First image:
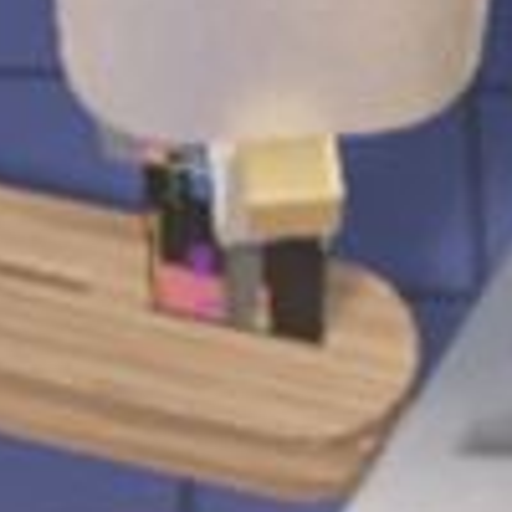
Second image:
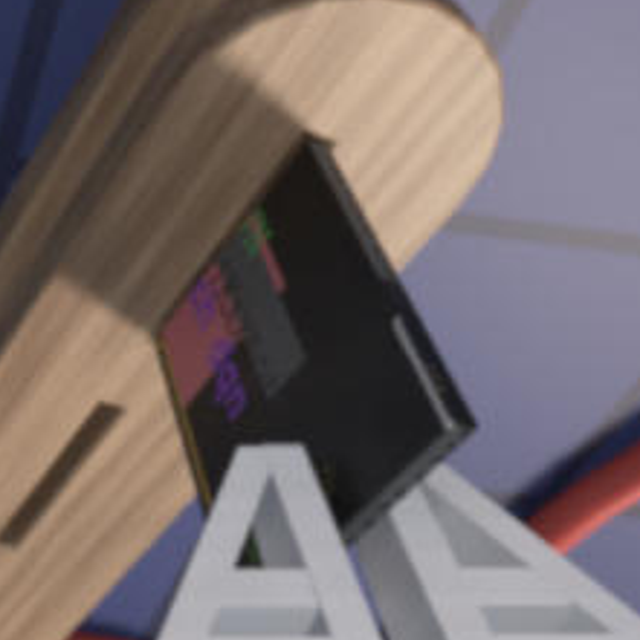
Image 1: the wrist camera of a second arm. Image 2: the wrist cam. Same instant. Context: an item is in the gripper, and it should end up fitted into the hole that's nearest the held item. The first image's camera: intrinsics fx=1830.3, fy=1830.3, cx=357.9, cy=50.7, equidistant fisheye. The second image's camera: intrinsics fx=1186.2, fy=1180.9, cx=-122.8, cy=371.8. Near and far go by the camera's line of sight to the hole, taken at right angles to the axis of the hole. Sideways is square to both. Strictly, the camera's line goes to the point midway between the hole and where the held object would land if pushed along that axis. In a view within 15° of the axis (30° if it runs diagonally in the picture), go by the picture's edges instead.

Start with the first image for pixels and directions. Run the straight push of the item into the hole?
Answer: Yes. It's lined up and straight, so guide it straight in.
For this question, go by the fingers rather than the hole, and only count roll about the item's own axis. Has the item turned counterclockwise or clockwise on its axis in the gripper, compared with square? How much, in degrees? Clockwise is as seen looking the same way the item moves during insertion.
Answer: 20.8° clockwise
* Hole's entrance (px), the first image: (236, 319)
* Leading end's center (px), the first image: (237, 318)
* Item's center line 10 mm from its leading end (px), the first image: (237, 275)
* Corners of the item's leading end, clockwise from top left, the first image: (155, 293), (324, 331), (320, 343), (150, 305)
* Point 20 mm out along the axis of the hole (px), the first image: (236, 231)
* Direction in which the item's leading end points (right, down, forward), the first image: [-0.05, 0.68, 0.73]
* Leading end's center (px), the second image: (234, 250)
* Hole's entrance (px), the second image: (233, 249)
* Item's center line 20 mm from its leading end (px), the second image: (298, 412)
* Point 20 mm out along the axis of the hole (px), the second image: (295, 412)
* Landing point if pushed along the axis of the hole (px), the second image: (234, 248)
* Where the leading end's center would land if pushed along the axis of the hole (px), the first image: (237, 319)
